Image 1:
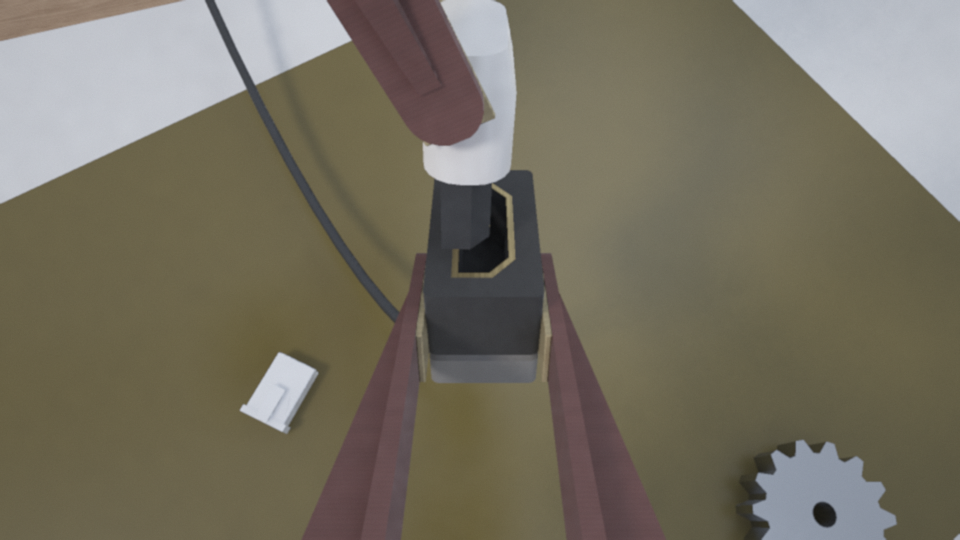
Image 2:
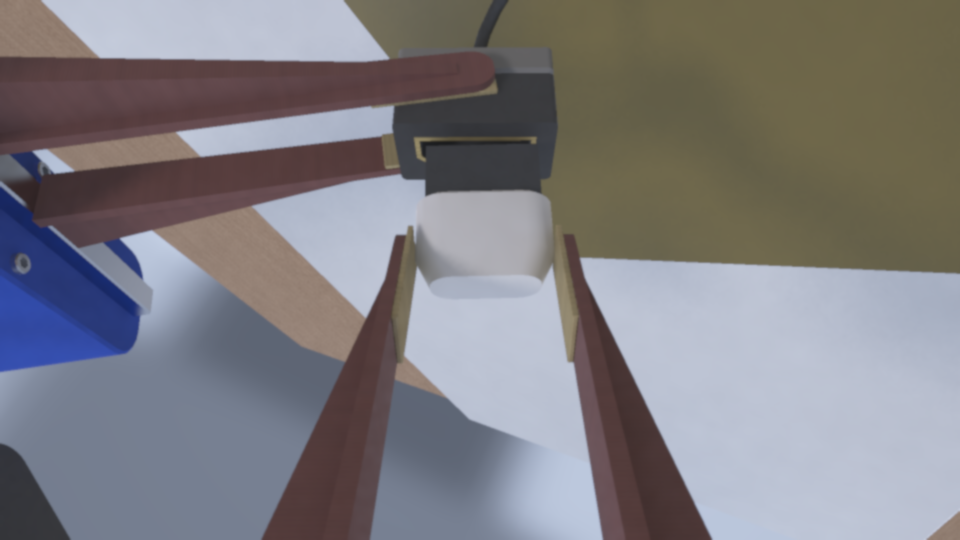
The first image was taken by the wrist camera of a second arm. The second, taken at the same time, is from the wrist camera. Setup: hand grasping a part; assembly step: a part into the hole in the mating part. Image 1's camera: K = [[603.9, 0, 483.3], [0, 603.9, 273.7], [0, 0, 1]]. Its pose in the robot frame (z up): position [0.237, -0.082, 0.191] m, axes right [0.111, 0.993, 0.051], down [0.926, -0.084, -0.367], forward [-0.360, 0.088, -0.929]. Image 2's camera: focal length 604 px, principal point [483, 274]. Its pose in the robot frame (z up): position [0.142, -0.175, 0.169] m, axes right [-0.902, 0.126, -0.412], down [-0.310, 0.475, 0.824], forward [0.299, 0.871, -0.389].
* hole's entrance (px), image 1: [483, 225]
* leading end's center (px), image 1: [466, 206]
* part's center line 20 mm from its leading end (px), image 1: [469, 100]
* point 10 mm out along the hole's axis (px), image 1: [483, 178]
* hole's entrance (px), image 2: [475, 153]
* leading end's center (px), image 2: [482, 155]
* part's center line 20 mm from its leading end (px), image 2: [484, 236]
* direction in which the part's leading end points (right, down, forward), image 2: [-0.02, -0.89, 0.45]
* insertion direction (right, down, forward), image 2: [0.00, -0.88, 0.48]
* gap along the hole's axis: 3.1 mm
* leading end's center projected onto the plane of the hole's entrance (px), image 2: [481, 144]
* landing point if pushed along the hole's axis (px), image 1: [467, 220]
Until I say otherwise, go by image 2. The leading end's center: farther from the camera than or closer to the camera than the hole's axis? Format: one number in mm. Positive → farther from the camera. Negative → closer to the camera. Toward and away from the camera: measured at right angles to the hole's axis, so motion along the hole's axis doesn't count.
-3.0
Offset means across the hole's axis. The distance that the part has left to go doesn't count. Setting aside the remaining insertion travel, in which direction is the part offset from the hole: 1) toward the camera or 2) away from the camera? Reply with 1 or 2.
1
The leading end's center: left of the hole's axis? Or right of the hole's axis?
right
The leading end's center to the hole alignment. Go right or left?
left
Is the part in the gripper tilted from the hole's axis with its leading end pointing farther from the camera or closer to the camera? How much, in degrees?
2° closer
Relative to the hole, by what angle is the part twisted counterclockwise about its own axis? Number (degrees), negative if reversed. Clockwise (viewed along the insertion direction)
0
